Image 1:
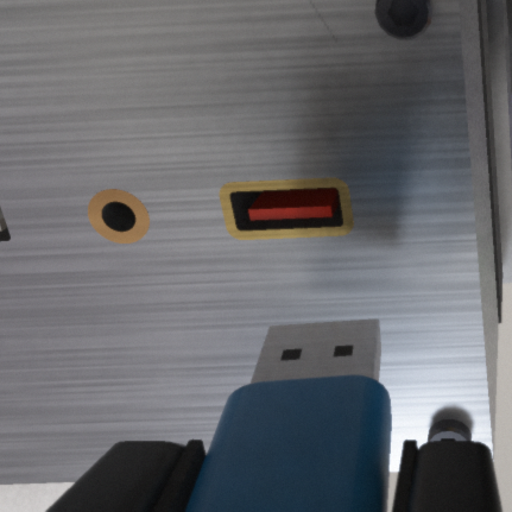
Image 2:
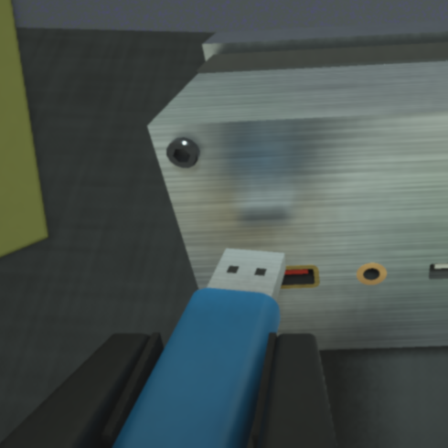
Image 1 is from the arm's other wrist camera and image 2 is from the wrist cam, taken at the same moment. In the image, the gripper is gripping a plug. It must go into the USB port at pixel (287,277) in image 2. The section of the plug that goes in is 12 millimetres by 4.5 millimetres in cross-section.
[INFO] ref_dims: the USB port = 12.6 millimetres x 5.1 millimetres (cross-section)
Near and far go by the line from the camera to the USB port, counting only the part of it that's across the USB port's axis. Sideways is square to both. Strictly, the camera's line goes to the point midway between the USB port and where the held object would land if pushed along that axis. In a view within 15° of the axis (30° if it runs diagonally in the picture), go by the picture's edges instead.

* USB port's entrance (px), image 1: (287,209)
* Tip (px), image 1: (326,337)
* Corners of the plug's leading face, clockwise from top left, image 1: (268,324), (379,317), (381,350), (273,358)
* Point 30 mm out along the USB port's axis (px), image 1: (168,384)
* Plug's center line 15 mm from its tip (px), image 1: (306,435)
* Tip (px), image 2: (256,258)
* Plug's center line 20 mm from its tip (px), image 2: (221,347)
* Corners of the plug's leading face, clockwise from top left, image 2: (225,247), (284,252), (286,268), (228,263)
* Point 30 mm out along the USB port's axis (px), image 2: (272,411)
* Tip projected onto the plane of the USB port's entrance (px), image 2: (261,235)
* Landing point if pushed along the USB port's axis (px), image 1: (340,302)
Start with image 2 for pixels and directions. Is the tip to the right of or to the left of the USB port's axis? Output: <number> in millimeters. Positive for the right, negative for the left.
-7.3
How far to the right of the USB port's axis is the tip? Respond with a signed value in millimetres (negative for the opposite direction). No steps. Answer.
-7.3
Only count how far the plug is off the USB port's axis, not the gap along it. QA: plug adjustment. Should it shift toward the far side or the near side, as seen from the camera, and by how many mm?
Far side, 11.4 mm
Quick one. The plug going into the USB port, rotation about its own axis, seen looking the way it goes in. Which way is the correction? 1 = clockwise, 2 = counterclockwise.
2
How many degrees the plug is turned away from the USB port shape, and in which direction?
3° clockwise
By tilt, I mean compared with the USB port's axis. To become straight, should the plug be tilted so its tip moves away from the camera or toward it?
It should be tilted so its tip moves away from the camera.
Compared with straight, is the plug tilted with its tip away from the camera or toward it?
It's tilted with its tip toward the camera.
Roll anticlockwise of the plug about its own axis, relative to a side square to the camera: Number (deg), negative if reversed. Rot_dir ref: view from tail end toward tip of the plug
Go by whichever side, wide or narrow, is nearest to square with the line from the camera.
21
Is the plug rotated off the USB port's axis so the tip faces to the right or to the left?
Right
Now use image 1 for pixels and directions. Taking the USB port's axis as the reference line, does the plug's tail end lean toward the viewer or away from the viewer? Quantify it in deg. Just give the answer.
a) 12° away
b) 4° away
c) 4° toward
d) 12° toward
c
